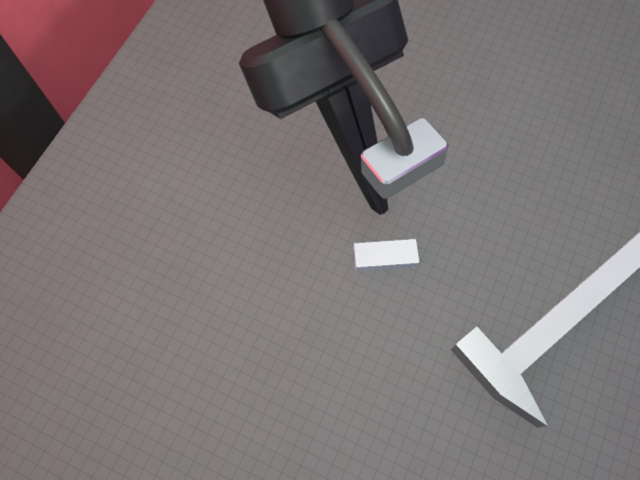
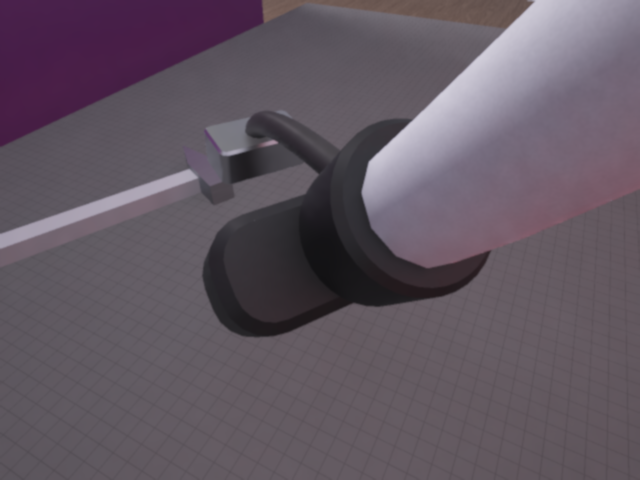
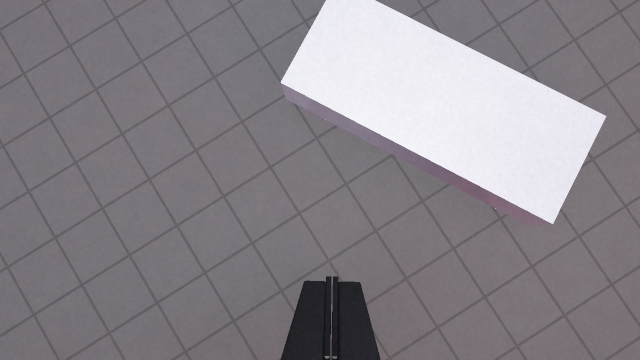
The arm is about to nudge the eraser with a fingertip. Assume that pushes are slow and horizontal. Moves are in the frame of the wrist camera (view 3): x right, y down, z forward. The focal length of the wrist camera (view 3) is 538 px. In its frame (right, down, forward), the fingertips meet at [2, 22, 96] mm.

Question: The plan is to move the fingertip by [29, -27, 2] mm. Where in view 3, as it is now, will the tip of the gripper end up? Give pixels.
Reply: [489, 157]

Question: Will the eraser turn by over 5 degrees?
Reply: Yes
